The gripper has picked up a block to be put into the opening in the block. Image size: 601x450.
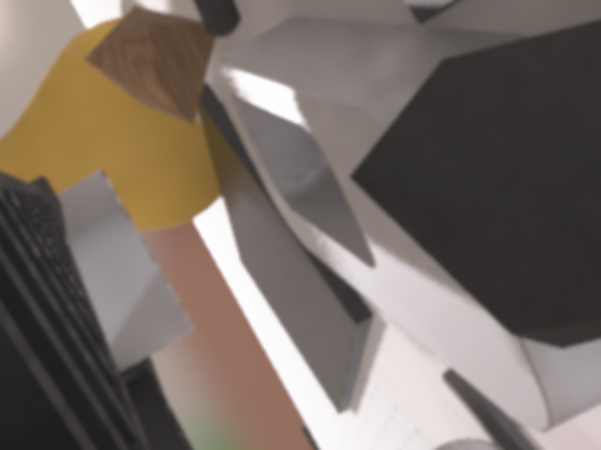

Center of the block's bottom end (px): (144, 241)
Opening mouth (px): (295, 173)
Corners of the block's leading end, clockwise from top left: (101, 166), (126, 209), (199, 335), (157, 263)
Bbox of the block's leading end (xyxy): [101, 166, 199, 335]
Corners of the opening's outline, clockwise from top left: (225, 91), (313, 129), (385, 280), (283, 203)
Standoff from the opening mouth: 29.1 mm
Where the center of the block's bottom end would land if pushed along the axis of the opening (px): (281, 162)
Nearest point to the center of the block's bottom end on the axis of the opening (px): (152, 255)
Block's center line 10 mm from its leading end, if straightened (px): (98, 267)

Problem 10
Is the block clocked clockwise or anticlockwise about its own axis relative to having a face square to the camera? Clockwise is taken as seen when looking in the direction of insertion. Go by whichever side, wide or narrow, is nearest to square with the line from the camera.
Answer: Clockwise

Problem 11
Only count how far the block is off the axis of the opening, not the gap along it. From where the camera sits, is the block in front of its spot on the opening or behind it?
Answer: behind

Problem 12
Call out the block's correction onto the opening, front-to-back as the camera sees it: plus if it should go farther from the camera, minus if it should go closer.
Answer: -5.7 mm

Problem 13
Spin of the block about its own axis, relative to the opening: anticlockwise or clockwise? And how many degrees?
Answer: 4° anticlockwise

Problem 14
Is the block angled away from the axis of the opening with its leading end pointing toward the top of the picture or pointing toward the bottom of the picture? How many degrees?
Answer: 0°

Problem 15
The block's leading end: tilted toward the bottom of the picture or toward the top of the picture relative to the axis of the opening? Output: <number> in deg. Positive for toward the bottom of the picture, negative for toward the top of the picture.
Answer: 0

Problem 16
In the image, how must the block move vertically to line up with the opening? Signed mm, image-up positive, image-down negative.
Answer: -3.0 mm

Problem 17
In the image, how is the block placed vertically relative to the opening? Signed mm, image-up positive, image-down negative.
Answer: +3.0 mm
